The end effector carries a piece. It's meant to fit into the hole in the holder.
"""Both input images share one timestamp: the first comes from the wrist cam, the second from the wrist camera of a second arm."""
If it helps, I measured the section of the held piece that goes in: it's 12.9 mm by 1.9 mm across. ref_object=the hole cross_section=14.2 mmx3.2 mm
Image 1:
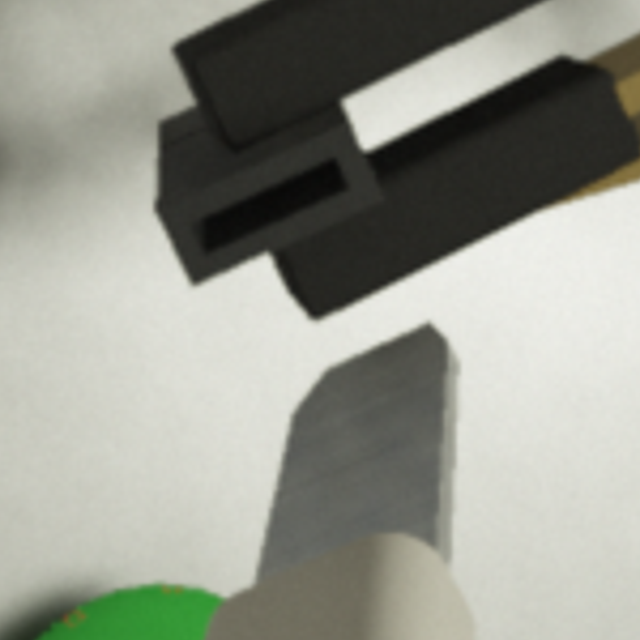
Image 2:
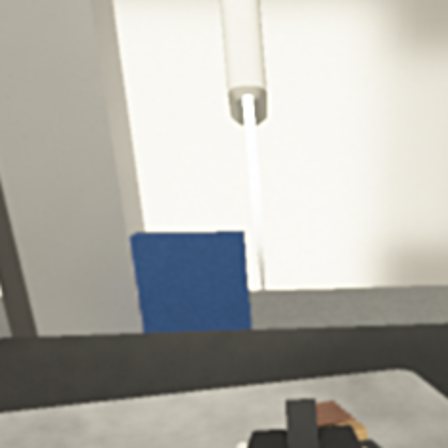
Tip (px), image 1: (380, 348)
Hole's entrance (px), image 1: (269, 206)
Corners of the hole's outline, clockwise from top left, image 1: (188, 224), (335, 156), (350, 188), (203, 256)
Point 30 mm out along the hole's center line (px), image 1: (283, 288)
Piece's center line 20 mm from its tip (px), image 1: (366, 449)
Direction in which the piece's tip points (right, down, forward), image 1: [0.11, -0.34, 0.93]
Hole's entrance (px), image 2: (300, 399)
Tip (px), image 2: (263, 286)
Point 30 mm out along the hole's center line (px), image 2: (293, 285)
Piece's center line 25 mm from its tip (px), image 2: (255, 191)
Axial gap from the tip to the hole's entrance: 29.5 mm
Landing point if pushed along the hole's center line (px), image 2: (270, 401)
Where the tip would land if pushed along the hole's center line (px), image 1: (353, 260)
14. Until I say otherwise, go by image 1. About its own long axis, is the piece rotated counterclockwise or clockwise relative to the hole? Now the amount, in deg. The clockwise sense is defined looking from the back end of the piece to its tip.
3 deg counterclockwise
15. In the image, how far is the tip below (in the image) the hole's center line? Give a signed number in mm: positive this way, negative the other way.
4.9
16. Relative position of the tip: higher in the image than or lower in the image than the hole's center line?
Lower
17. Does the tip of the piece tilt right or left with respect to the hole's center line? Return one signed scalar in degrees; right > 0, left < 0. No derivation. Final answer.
7
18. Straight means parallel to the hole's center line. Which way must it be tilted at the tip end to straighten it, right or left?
left
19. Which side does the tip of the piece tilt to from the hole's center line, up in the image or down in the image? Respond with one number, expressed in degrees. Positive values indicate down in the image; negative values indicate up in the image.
-5
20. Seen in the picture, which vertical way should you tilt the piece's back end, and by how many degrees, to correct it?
Up, 5°
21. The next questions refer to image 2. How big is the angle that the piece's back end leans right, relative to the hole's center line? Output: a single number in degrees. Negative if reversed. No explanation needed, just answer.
-1
